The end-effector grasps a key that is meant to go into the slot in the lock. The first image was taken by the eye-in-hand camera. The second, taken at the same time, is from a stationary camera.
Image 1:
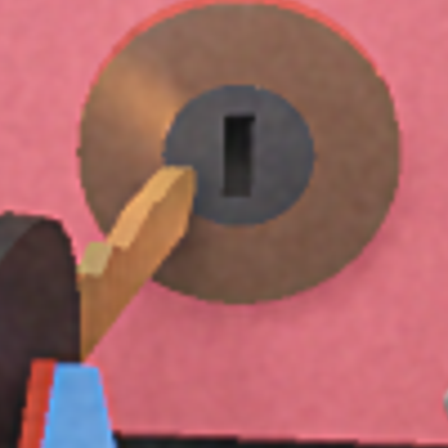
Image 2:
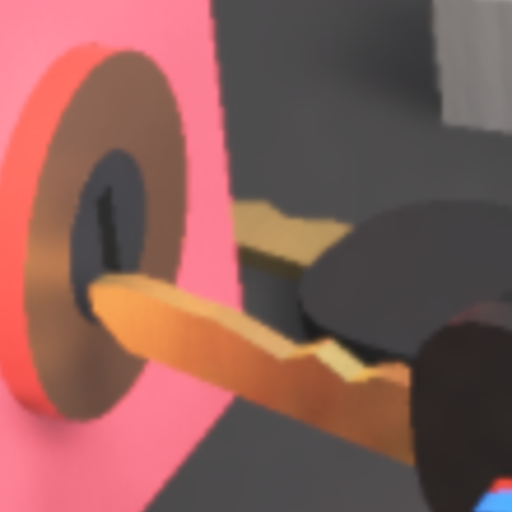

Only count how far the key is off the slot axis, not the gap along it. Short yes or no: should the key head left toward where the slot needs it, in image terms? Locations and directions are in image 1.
No

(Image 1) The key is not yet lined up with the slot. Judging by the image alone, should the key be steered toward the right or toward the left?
Toward the right

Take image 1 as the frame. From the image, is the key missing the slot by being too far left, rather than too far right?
Yes

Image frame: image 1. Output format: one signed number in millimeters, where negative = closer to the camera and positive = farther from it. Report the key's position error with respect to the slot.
1.5

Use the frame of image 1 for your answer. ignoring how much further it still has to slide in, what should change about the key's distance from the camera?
make it closer

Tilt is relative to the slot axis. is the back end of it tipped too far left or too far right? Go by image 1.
left

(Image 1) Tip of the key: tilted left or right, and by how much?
Right by 16°
